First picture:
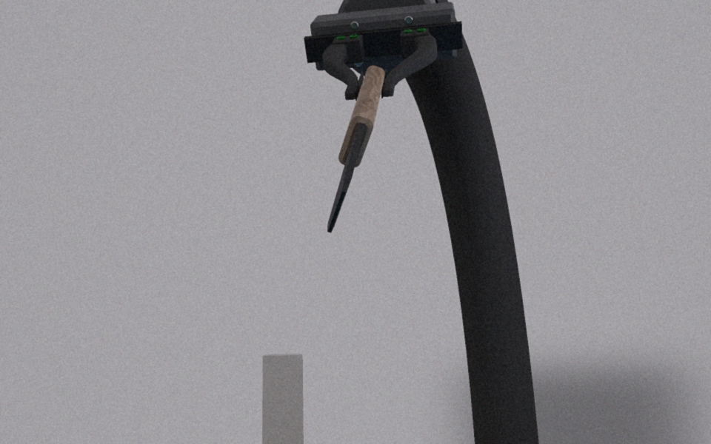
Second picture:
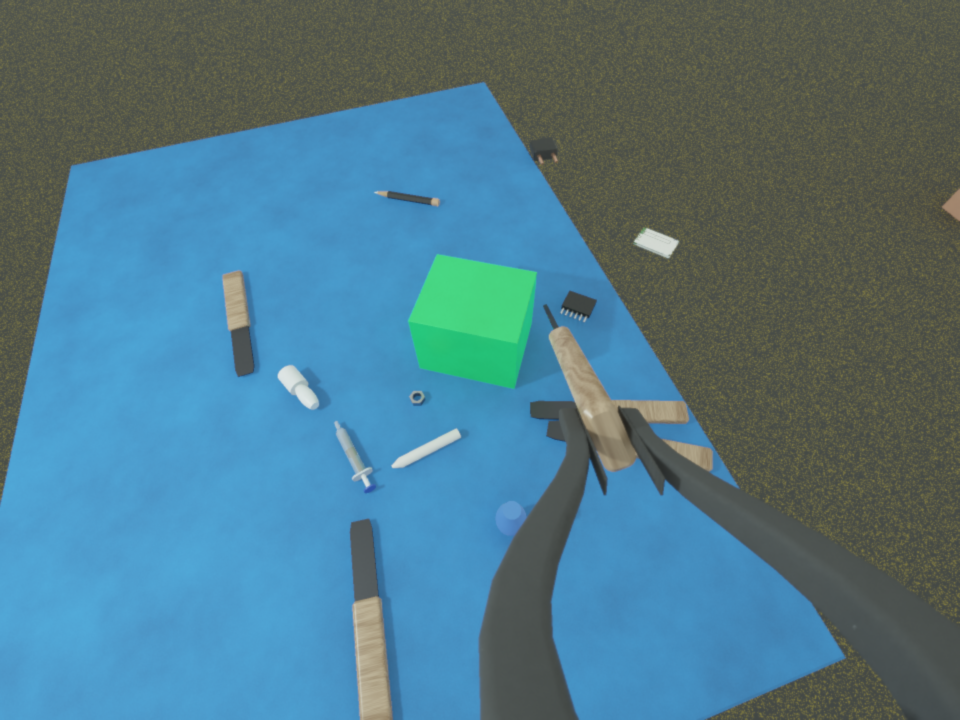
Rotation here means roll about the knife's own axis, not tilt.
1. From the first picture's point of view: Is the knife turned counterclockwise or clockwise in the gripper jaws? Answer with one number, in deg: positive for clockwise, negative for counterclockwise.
+25
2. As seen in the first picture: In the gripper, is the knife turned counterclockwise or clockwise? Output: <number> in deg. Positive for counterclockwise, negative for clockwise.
-25
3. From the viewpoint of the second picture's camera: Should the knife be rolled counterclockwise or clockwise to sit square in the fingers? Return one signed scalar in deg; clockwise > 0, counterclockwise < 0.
+25
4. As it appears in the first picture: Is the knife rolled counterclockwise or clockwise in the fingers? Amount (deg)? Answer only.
Clockwise, 25°
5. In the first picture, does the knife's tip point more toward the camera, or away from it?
Toward
